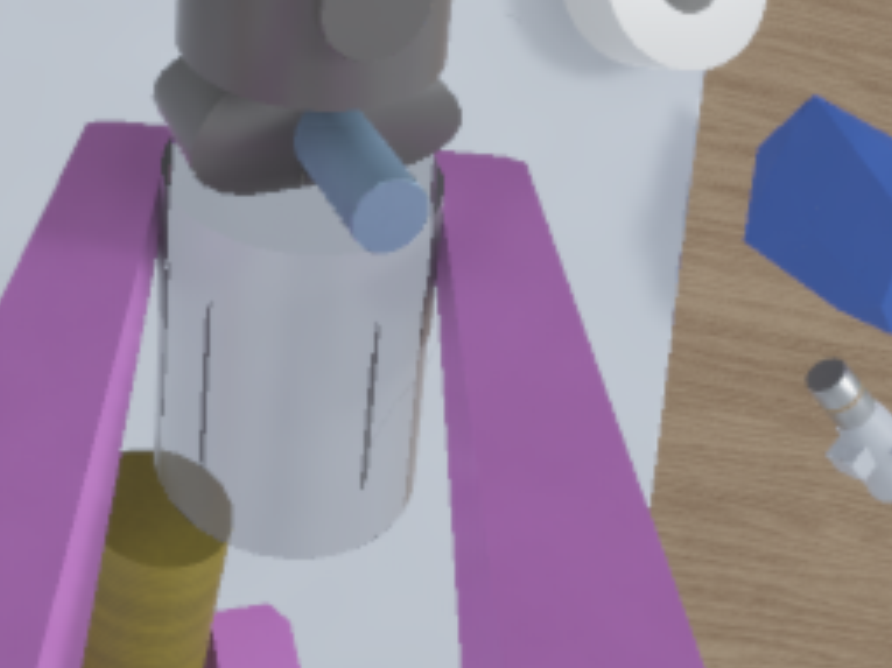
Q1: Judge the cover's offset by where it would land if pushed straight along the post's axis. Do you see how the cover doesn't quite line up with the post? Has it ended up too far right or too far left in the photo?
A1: It's ended up too far right.
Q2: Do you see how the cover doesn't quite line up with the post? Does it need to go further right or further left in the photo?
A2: It needs to go further left.
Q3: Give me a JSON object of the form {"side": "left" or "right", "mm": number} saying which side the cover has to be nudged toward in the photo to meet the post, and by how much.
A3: {"side": "left", "mm": 9}
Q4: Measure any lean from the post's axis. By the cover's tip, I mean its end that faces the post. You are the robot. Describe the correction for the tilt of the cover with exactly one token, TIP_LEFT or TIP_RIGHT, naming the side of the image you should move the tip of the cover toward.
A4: TIP_LEFT
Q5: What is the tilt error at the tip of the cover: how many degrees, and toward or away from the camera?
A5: 2° away from the camera
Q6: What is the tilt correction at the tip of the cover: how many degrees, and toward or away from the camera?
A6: 2° toward the camera
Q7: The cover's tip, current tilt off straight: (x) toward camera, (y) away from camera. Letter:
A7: y
